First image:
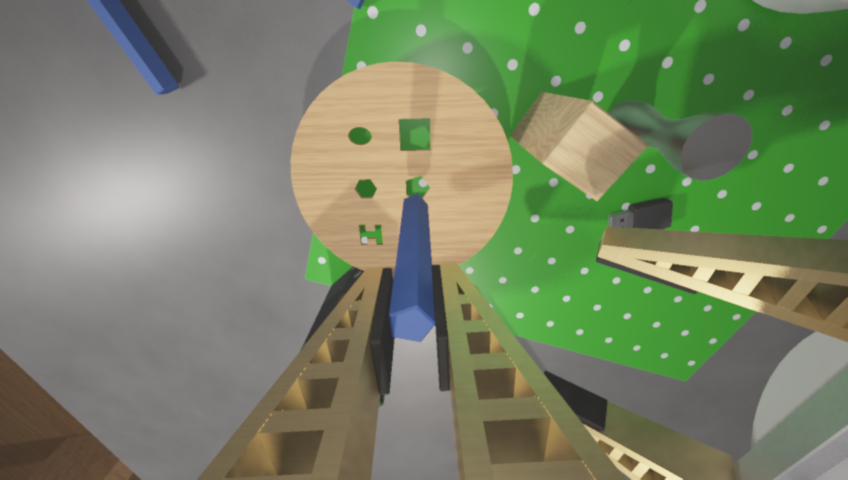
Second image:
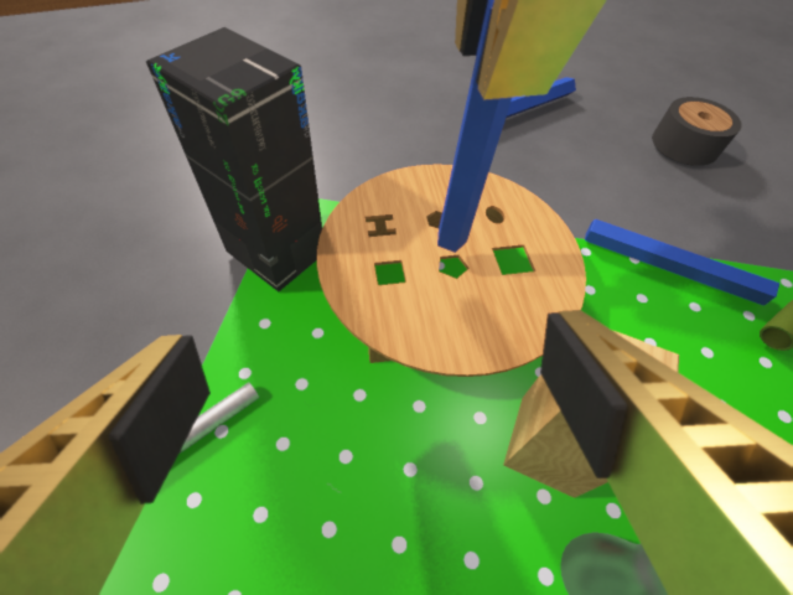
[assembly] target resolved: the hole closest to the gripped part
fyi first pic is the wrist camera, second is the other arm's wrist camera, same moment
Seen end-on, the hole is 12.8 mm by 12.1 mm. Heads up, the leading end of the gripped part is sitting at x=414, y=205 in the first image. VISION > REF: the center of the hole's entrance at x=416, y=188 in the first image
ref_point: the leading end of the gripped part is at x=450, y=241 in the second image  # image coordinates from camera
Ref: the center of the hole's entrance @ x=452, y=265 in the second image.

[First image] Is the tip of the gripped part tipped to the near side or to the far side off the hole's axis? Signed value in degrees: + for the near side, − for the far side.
-1

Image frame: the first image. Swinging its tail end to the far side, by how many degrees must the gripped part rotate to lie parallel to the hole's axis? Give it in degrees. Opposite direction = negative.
+1

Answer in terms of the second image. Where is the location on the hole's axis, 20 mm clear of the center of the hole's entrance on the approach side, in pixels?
x=461, y=231

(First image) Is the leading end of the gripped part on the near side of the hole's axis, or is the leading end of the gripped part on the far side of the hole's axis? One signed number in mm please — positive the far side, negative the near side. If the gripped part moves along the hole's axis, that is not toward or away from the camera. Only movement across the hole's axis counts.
+3.1

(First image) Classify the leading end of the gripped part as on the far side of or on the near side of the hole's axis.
Far side

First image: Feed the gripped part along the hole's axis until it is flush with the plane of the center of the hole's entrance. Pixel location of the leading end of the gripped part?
x=416, y=194

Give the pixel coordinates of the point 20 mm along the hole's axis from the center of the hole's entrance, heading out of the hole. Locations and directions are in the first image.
x=414, y=202

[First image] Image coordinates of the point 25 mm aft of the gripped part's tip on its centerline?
x=414, y=227

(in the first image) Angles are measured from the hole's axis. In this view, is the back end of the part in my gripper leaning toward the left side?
No

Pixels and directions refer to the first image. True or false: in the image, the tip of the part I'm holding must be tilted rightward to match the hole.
True

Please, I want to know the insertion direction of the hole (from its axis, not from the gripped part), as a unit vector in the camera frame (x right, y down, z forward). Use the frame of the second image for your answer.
[-0.03, 0.57, 0.82]

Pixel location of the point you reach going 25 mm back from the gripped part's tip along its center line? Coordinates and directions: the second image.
x=463, y=191

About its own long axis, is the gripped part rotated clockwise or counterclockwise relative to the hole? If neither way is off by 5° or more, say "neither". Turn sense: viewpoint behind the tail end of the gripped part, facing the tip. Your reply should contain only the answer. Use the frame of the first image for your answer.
neither

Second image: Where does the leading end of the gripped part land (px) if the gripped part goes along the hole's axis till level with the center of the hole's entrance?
x=444, y=266
